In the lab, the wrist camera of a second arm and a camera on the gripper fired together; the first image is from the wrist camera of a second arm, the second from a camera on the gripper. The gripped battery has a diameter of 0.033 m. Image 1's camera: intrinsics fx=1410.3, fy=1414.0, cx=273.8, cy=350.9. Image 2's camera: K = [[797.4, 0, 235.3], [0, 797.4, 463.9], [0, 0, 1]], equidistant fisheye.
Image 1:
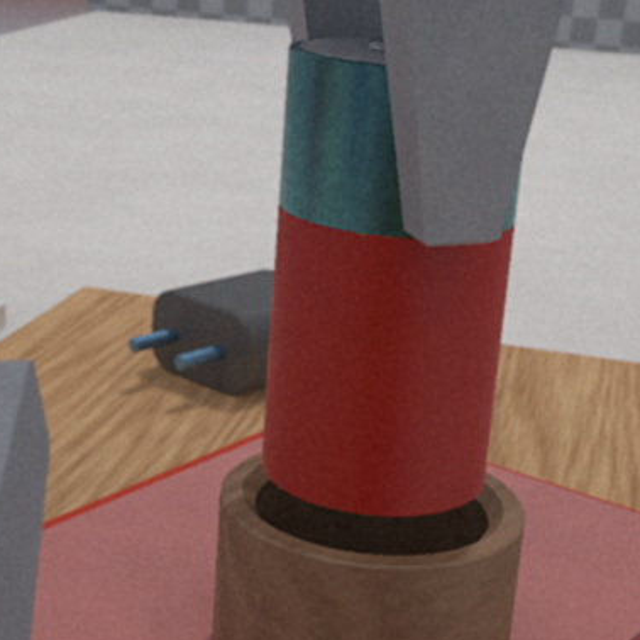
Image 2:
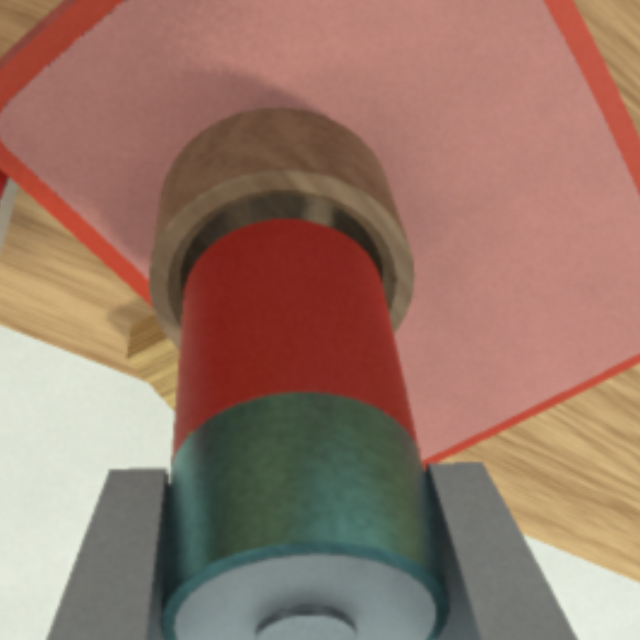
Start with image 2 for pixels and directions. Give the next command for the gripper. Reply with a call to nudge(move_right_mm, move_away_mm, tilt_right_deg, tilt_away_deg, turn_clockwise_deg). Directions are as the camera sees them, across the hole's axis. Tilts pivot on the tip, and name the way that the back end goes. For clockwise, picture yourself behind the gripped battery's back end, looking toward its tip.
nudge(0.0, 0.4, 0, 0, 0)
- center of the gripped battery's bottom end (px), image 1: [372, 470]
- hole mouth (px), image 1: [372, 496]
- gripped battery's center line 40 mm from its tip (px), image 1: [396, 204]
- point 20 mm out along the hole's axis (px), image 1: [384, 369]
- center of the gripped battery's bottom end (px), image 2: [283, 303]
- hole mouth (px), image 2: [282, 290]
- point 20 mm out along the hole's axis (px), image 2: [288, 367]
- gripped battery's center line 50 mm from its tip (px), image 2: [301, 551]
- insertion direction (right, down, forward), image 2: [0.00, -0.74, 0.67]
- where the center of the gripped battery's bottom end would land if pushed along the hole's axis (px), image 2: [282, 288]
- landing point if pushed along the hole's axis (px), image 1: [370, 496]
